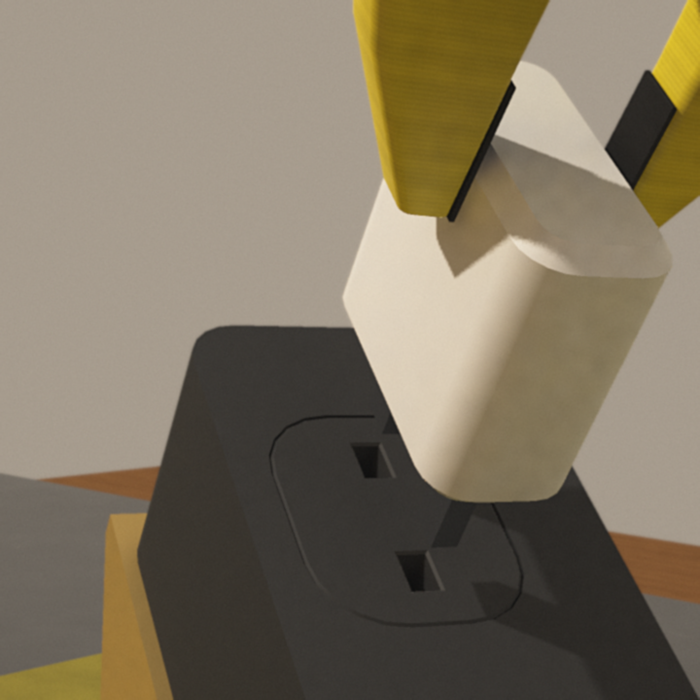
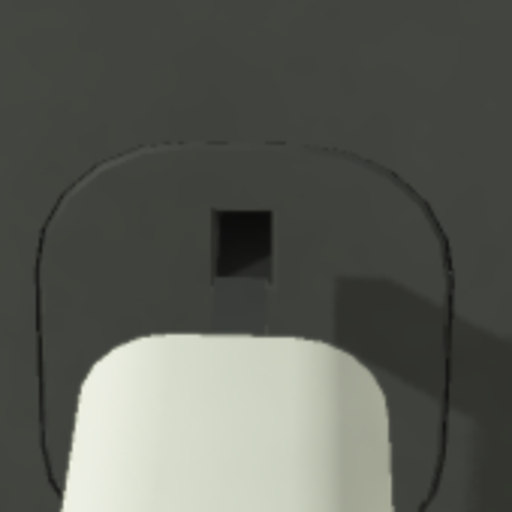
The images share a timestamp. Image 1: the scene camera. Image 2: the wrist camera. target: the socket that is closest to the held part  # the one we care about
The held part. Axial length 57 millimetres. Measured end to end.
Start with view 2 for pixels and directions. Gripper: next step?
It's lined up and straight, so guide it straight in.

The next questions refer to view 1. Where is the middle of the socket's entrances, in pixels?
(395, 513)

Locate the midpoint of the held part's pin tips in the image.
(410, 475)

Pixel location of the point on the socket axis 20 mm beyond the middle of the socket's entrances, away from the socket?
(436, 412)

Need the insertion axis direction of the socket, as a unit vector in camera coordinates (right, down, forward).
[-0.27, 0.75, 0.60]

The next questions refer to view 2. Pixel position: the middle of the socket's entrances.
(243, 364)

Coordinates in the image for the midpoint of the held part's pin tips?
(240, 425)

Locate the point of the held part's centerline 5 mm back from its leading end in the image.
(237, 470)

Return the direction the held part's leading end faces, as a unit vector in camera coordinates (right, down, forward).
[0.05, -0.36, 0.93]

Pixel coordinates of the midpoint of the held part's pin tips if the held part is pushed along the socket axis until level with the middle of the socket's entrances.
(243, 362)

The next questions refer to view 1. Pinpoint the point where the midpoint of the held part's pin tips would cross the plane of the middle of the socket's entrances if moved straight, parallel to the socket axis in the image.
(394, 512)

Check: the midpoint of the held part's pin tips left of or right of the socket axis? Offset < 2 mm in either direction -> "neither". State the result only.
neither
